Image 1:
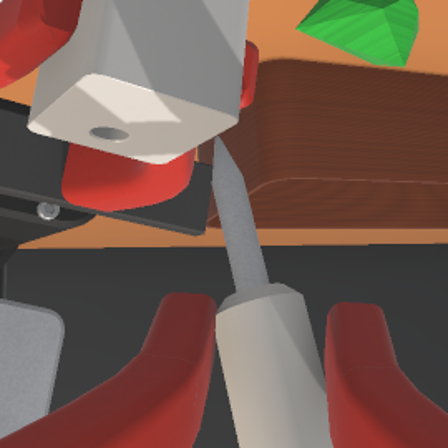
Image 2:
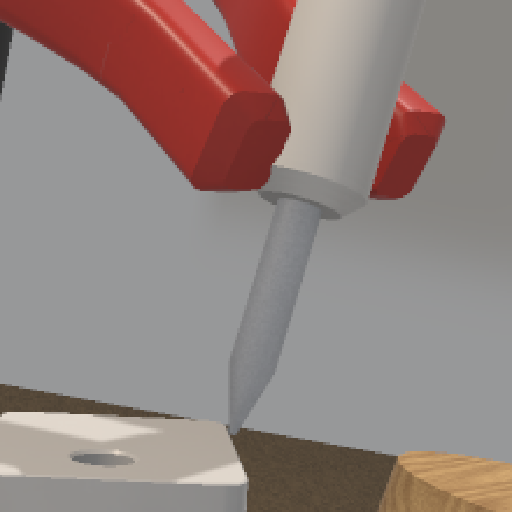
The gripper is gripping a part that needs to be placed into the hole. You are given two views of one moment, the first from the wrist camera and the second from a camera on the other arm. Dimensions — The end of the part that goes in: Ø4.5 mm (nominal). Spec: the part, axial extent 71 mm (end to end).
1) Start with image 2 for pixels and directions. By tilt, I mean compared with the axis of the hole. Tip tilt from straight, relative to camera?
11° toward the camera.
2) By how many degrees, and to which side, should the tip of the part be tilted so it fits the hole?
14° to the right
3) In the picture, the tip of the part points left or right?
left
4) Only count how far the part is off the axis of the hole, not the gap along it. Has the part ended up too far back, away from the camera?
Yes
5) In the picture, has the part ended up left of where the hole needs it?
No
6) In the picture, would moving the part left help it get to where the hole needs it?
Yes
